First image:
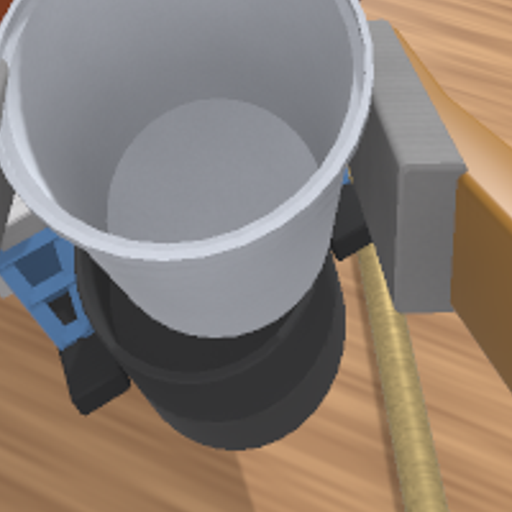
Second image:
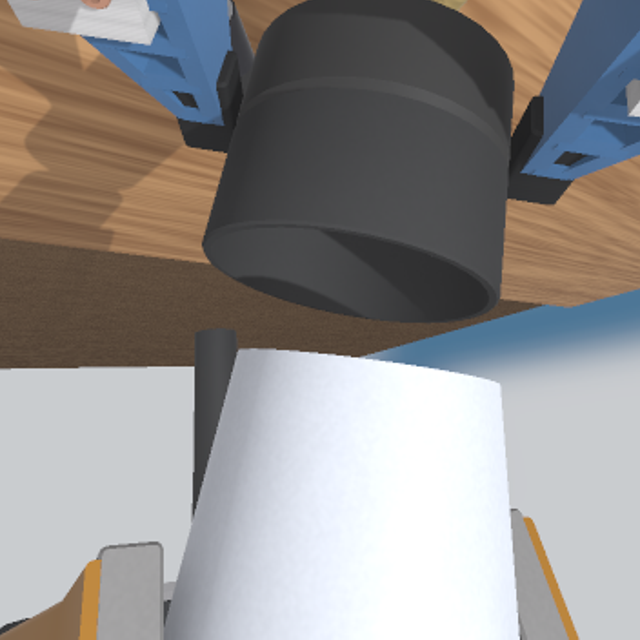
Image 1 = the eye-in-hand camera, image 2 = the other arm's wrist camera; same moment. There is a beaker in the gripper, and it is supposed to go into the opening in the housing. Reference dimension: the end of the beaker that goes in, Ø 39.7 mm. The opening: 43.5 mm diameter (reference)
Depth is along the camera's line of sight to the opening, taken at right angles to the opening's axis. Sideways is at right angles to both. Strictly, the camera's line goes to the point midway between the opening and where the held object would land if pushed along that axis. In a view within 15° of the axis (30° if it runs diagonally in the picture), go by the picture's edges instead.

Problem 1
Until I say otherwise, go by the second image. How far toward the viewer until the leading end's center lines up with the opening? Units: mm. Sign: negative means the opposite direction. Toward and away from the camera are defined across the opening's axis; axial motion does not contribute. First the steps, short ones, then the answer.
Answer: The second image: leading end at (365, 369), opening at (345, 282)
The first image: leading end at (215, 204), opening at (194, 232)
Let g be the gap along the axis, d the offset away from the second image's camera, and s the offset to the right in the second image
s ≈ 5.2 mm
In the second image it looks 12.5 mm out along the axis: 0.96 g + 0.27 d - 0.01 s = 12.5
In the first image it looks 2.1 mm out along the axis: 0.45 g - 0.89 d = 2.1
Solving: g = 12.0 mm, d = 3.7 mm
Answer: 3.7

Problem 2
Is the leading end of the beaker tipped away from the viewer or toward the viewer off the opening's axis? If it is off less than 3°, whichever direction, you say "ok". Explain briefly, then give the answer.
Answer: If it were straight, the beaker would be seen about 82° from end-on
It's seen about 86° from end-on
Its back end leans 86 - 82 = 4° away from the viewer, so its leading end points toward the viewer
Answer: toward

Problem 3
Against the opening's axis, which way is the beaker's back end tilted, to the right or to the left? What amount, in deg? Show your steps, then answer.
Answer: Leading end at (365, 369)
30 mm back along its center line: (343, 593)
If it were straight, that would be at (330, 595)
The difference has a component of 13.2 px to the right
At about 7.45 px/mm, that's 13.2 / 7.45 = 1.8 mm
Its back end leans asin(1.8 / 30) = 3° that way, so its leading end points to the left
Answer: 3° right
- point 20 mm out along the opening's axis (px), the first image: (168, 179)
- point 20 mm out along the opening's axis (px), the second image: (322, 415)
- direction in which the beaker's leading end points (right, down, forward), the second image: [0.13, -0.94, 0.32]
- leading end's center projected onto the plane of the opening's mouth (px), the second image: (376, 294)
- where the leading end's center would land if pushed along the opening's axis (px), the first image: (228, 235)

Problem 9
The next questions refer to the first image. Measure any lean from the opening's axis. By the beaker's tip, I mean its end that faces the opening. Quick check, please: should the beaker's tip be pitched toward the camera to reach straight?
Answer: Yes
